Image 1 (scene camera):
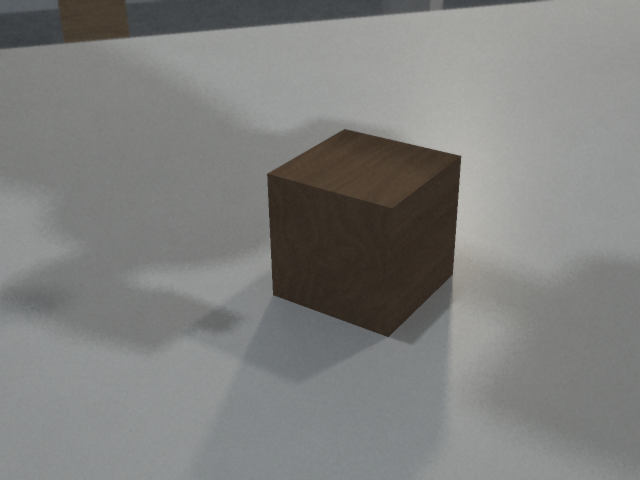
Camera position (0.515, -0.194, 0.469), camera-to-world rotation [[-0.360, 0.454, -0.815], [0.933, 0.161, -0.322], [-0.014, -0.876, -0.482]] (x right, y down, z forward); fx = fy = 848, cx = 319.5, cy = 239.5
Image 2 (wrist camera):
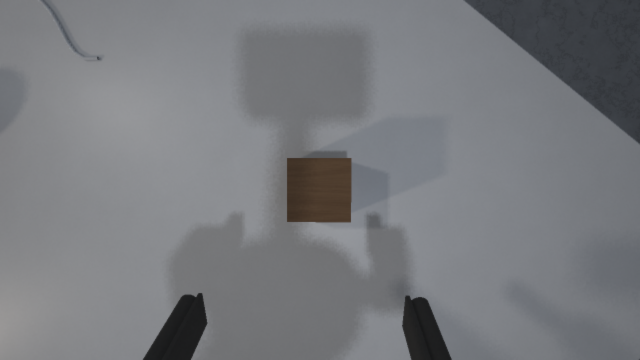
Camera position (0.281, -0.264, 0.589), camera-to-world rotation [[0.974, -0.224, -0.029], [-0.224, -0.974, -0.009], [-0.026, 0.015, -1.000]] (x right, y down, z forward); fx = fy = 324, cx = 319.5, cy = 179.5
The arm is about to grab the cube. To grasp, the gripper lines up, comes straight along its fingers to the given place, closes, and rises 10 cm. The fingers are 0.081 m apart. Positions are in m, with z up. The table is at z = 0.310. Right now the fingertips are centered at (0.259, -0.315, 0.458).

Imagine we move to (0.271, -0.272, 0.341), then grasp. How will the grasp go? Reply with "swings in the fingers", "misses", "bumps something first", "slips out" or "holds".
holds

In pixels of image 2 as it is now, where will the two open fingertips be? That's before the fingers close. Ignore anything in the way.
(265, 187) and (371, 187)

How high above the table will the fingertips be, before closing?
0.031 m
